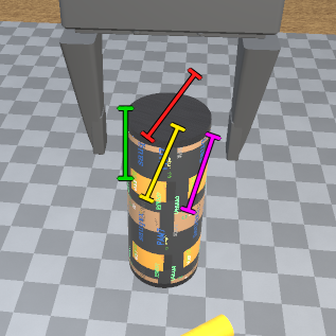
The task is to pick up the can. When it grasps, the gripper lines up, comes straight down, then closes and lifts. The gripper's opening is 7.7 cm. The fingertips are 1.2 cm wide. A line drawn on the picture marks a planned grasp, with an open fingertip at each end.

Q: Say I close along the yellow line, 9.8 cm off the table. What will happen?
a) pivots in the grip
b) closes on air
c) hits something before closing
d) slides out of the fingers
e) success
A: e
